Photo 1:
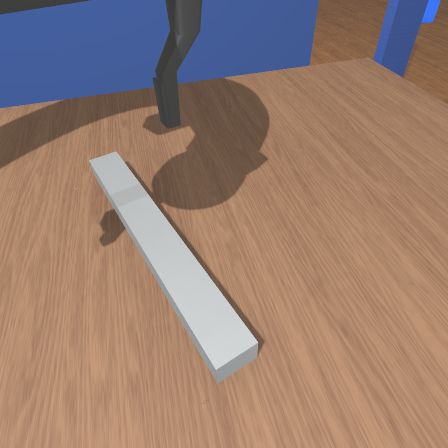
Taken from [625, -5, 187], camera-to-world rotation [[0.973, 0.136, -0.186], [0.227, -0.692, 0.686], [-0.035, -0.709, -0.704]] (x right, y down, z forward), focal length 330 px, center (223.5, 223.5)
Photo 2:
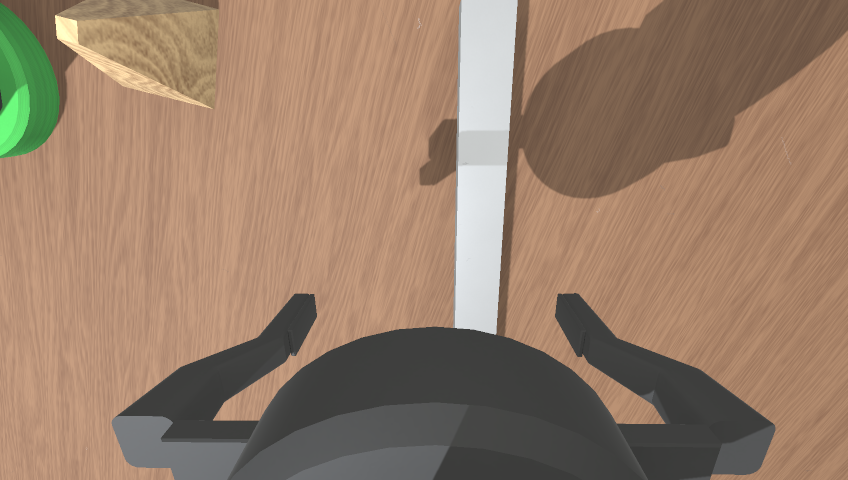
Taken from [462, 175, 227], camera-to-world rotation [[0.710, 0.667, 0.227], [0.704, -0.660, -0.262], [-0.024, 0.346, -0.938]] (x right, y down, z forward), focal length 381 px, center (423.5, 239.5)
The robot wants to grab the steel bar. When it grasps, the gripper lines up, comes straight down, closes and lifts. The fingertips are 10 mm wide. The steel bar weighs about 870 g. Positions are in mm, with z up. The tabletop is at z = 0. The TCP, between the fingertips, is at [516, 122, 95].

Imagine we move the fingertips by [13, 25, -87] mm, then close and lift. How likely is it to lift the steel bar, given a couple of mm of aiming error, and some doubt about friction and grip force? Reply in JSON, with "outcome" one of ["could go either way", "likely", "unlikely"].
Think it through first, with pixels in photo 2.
Open fingertips: [400, 219] and [558, 218]
Their height above the table: 8 mm
Way in: clear.
The fingers overlap it by 11 mm from their tips.
Width at the pads: 26 mm
Once gripped, the pads press on it head-on.
Weight: about 870 g
Center of mass: [478, 221], 1 mm horizontally from the middle of where it's gripped
The pads can hold that.
Answer: {"outcome": "likely"}

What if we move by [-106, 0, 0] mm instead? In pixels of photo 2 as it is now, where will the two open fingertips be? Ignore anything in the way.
[68, 104] and [349, 100]

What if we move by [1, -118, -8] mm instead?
[173, 444] and [361, 446]

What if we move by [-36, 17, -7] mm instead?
[276, 208] and [525, 206]

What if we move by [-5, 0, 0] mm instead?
[305, 296] and [547, 296]
